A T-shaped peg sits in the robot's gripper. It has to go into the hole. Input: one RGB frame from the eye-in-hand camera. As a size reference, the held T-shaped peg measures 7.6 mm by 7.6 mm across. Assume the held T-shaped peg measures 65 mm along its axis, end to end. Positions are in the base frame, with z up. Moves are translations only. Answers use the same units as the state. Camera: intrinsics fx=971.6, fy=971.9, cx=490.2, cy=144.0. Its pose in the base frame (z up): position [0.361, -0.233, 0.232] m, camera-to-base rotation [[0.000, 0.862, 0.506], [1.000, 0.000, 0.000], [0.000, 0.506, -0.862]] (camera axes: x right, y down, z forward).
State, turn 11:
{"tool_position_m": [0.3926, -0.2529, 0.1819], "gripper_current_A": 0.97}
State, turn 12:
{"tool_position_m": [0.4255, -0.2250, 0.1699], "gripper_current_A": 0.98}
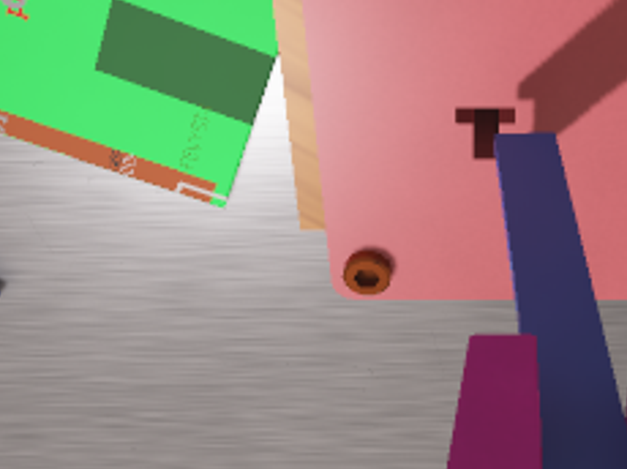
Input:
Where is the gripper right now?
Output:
[0.4255, -0.2250, 0.1699]
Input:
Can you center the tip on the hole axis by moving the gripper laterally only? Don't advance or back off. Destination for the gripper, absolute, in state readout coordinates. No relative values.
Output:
[0.4256, -0.2299, 0.1699]
